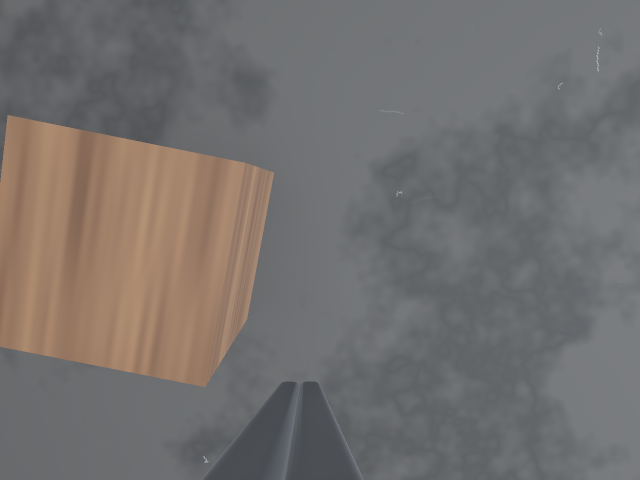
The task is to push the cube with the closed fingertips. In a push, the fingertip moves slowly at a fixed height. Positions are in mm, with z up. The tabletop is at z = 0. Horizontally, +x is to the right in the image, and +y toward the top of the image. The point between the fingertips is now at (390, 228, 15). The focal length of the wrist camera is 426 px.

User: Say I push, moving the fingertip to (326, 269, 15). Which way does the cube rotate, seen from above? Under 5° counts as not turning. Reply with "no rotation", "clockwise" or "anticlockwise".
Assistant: clockwise

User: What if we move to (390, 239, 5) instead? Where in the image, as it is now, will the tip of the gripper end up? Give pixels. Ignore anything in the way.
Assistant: (301, 353)

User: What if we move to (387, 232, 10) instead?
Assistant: (292, 377)

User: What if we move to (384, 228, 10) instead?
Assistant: (282, 387)

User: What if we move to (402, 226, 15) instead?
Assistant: (334, 401)

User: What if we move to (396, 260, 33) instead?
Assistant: (315, 322)
